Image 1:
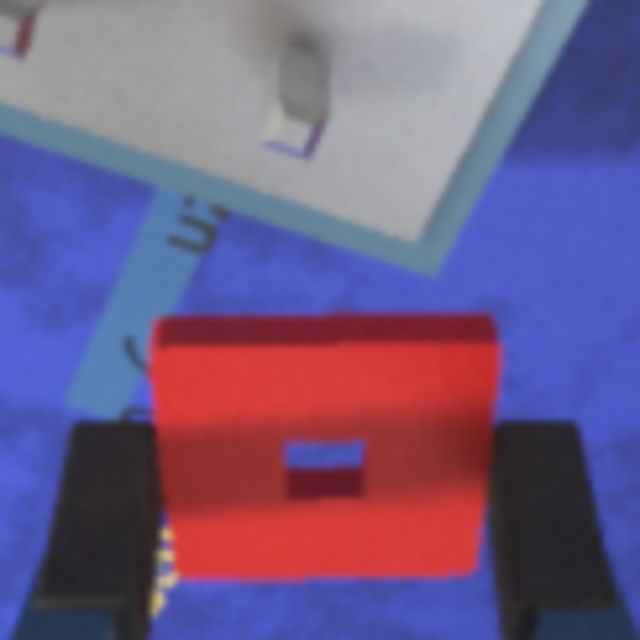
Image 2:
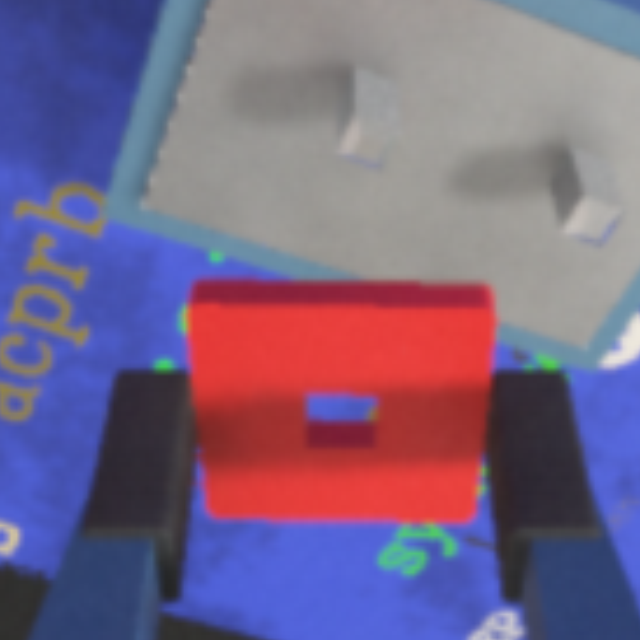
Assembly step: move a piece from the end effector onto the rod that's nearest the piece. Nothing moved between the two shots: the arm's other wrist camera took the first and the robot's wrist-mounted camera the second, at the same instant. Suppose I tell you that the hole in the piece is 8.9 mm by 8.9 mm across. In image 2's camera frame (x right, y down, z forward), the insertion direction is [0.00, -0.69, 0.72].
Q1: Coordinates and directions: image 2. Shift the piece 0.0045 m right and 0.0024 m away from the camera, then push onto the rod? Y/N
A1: No. Roll the piece 22 degrees clockwise, as seen from its back end. Then make that move, and push it straight on.
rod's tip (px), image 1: x=293, y=134
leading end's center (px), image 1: x=324, y=437
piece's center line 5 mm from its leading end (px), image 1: x=325, y=469
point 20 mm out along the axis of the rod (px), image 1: x=291, y=209
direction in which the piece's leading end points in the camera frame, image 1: [-0.02, -0.71, 0.71]
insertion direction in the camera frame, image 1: [0.00, -0.69, 0.72]
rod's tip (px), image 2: x=368, y=148
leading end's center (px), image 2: x=341, y=393
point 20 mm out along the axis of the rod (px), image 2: x=370, y=216
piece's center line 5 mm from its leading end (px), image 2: x=340, y=420
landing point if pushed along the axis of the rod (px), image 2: x=341, y=136
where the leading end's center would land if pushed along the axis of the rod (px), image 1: x=324, y=149
